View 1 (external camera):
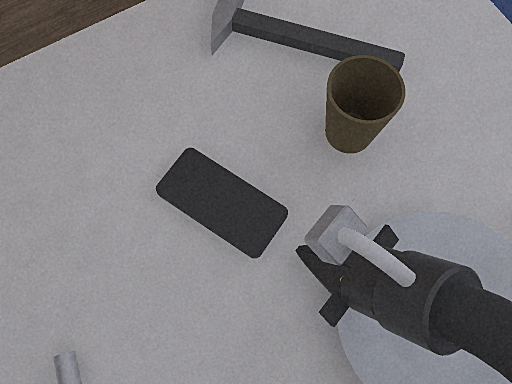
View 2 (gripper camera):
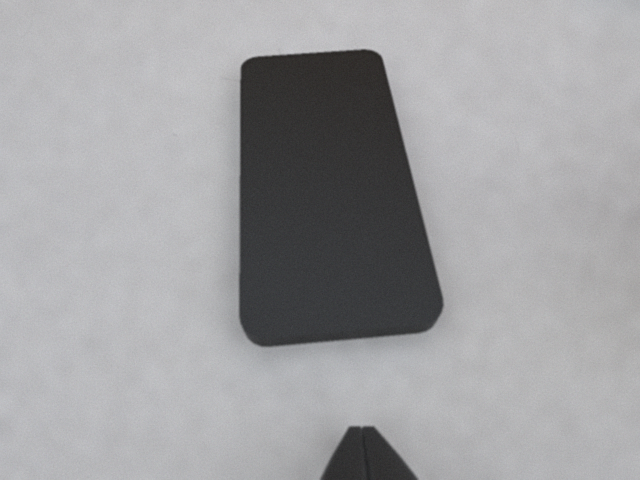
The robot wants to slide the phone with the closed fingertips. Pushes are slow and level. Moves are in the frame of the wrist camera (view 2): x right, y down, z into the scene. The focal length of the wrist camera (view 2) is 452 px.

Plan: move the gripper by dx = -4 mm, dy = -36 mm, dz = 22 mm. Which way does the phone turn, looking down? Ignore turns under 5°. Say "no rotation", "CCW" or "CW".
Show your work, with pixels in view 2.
The push goes from (361, 442) to (342, 304).
In view 2, it goes mostly up.
The center of mass is at (324, 170).
The push's line passes through the center of mass.
Pushing up, through the center of mass, slides it with almost no turn.
Answer: no rotation

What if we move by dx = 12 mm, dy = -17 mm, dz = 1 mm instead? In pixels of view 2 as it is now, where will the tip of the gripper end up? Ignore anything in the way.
(404, 382)

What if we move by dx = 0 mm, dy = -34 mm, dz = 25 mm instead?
(354, 309)
